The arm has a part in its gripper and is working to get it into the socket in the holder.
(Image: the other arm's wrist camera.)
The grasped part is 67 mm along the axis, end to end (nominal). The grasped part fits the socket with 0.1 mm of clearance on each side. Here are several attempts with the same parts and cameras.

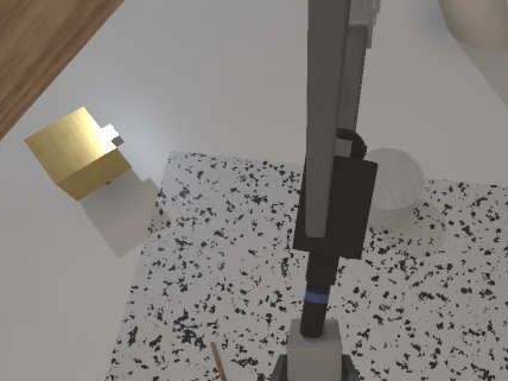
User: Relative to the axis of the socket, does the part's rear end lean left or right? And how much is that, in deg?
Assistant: right, 9 deg

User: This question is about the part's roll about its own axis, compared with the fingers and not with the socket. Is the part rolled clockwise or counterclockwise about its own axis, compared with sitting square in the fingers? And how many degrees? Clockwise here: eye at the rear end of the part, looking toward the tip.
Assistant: counterclockwise, 13 deg

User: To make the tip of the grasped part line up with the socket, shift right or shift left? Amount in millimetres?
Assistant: right, 1.4 mm

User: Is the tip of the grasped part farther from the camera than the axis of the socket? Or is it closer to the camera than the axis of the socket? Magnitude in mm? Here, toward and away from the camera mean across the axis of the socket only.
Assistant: closer, 2.3 mm

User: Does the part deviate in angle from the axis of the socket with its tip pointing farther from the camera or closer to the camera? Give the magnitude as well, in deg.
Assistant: closer, 6 deg

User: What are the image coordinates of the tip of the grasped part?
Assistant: (310, 331)

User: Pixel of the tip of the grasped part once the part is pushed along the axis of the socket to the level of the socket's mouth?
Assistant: (310, 334)

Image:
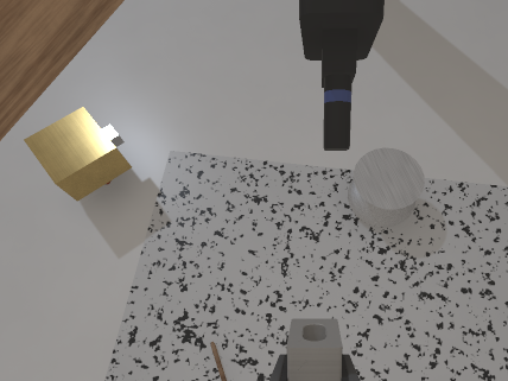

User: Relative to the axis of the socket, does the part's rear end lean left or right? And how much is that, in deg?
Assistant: 0 deg

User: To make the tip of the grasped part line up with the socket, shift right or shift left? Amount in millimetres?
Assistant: left, 6.8 mm

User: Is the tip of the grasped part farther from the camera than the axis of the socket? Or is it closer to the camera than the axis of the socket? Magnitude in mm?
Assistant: farther, 2.5 mm

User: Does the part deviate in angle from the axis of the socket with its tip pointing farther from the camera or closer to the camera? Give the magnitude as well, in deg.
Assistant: farther, 4 deg

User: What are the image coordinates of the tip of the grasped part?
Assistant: (336, 149)

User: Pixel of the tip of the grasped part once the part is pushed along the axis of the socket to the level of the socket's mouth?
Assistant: (333, 329)

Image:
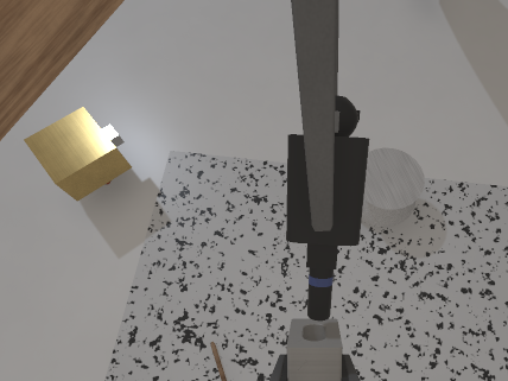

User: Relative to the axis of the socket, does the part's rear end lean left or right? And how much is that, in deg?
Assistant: right, 3 deg

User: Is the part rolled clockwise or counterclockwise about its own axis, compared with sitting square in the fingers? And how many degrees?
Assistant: counterclockwise, 1 deg

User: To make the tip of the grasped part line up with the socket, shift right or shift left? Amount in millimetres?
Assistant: left, 1.6 mm

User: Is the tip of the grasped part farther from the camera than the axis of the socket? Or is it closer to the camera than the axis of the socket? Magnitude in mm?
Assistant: farther, 0.1 mm

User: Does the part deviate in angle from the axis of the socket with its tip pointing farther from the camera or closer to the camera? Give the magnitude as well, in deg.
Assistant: farther, 5 deg

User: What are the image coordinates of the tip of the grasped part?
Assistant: (319, 311)

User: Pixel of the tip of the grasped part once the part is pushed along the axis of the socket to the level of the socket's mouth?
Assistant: (318, 331)

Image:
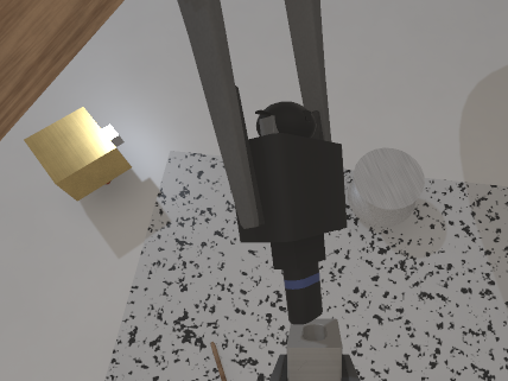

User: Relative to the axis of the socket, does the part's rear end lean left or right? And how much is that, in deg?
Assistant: left, 5 deg

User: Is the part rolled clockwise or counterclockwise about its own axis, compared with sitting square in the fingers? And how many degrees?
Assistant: counterclockwise, 1 deg

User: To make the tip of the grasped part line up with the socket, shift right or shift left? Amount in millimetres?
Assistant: right, 2.9 mm

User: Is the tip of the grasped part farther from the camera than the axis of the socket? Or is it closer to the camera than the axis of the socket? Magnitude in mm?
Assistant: closer, 2.8 mm

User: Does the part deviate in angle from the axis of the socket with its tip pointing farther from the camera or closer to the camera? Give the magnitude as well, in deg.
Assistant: closer, 1 deg

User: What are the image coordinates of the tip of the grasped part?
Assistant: (306, 317)

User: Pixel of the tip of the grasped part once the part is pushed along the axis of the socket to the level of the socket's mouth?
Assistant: (306, 334)

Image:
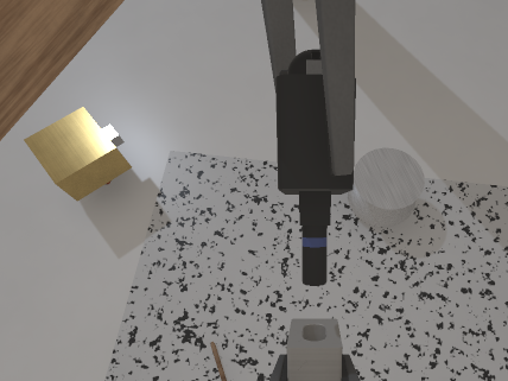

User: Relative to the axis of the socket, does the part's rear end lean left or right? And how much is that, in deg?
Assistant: 0 deg

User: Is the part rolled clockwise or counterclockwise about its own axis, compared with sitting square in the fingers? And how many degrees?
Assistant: clockwise, 17 deg

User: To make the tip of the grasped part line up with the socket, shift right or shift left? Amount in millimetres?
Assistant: right, 0.1 mm

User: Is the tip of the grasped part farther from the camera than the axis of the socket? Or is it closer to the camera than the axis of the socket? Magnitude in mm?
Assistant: closer, 2.6 mm

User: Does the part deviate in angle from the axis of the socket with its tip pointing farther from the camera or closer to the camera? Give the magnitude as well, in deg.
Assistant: closer, 3 deg

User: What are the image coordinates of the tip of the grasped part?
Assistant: (314, 281)

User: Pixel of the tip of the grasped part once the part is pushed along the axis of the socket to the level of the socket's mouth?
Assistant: (314, 334)
